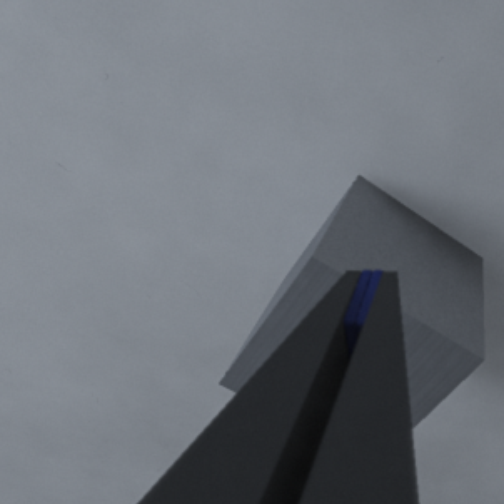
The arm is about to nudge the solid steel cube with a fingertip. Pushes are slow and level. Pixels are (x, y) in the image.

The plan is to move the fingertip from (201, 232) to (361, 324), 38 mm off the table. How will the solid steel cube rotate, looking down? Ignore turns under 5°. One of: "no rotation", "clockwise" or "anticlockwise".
no rotation
